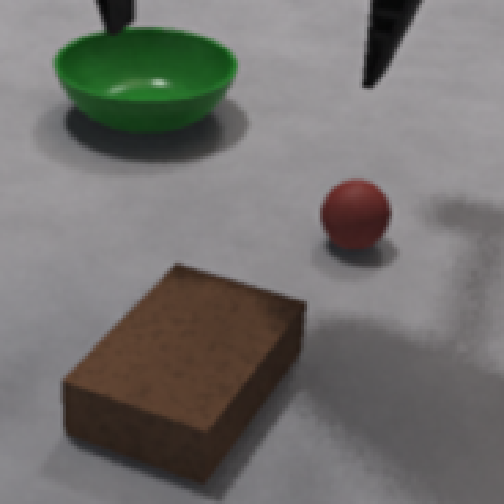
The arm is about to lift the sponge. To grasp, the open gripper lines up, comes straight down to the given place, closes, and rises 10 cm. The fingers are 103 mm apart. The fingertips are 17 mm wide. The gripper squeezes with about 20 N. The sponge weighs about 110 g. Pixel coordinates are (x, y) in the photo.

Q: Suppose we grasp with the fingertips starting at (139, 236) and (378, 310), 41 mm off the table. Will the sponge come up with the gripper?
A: No
